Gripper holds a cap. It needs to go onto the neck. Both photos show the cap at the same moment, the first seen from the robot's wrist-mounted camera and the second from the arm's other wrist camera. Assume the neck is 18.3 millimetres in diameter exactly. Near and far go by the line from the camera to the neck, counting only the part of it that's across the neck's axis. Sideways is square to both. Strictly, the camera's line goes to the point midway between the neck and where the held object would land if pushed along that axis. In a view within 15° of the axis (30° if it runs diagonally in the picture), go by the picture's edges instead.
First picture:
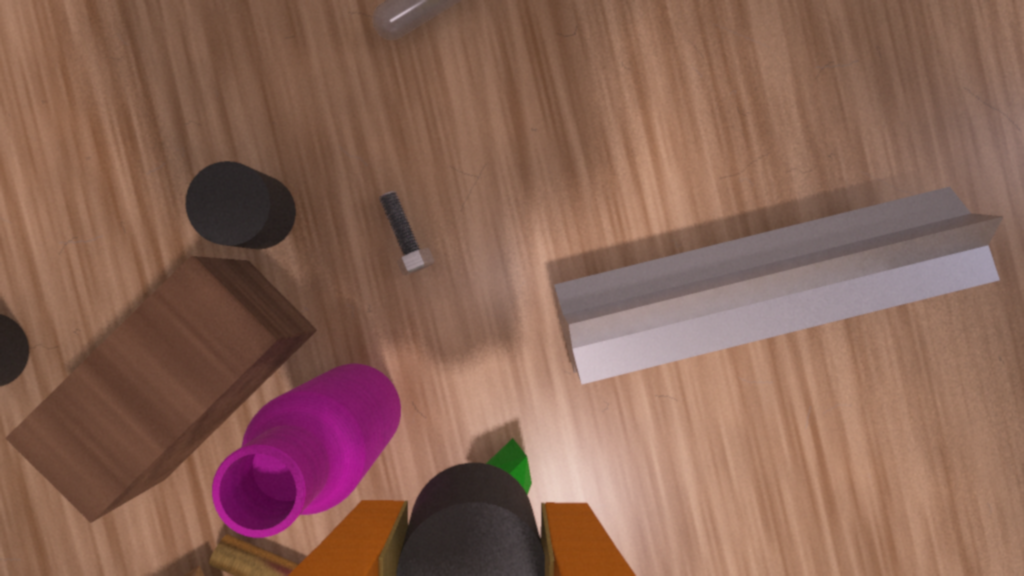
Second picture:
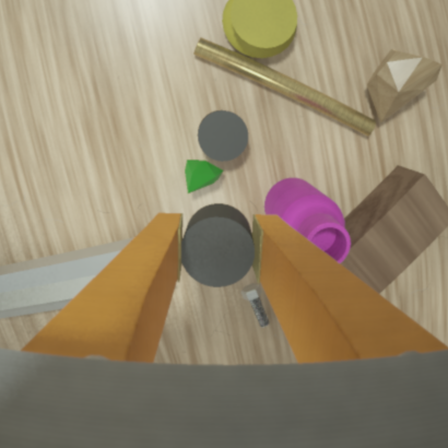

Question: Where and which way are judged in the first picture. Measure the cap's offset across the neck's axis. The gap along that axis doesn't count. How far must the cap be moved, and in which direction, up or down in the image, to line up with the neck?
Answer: 5.4 mm up
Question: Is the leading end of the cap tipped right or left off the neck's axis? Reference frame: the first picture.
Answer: Left
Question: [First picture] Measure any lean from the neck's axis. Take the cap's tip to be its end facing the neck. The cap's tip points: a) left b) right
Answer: a
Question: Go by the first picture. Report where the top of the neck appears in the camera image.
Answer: (257, 491)
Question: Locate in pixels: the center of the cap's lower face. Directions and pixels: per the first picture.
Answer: (472, 523)
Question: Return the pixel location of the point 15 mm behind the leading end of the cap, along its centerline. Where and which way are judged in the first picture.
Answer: (472, 562)
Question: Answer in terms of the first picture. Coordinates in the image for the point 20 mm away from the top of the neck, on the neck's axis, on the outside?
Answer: (200, 540)
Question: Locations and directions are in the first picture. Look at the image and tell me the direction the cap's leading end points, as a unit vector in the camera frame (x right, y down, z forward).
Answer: [-0.07, -0.01, 1.00]
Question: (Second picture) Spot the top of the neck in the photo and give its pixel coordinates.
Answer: (328, 246)
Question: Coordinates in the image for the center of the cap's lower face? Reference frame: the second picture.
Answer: (218, 235)
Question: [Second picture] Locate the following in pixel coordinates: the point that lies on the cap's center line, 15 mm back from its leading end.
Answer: (217, 248)
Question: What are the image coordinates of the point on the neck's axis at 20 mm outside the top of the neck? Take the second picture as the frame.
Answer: (344, 265)
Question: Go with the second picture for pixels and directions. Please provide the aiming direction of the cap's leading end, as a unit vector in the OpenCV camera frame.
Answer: [0.09, -0.18, 0.98]
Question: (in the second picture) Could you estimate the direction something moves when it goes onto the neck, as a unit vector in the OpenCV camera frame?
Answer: [0.03, -0.18, 0.98]
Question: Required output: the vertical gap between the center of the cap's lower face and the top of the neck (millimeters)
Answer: 1.9 mm
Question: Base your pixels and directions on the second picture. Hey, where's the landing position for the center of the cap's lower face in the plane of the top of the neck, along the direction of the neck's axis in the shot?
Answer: (218, 233)
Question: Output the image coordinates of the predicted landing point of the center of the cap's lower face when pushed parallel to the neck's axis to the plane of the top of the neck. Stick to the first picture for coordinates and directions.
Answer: (473, 518)
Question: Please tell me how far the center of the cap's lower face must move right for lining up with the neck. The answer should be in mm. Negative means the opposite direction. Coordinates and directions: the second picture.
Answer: 33.6
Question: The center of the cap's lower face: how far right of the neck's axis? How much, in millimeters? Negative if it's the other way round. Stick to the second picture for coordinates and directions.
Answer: -33.6
